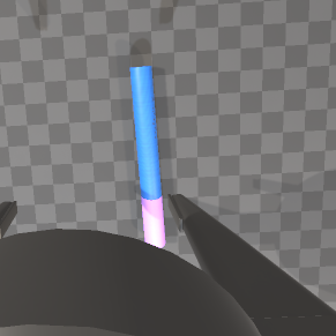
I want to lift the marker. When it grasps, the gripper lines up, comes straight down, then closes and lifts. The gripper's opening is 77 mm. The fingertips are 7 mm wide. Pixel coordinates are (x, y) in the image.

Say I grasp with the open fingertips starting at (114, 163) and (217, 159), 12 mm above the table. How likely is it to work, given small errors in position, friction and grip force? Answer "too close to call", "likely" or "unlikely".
too close to call
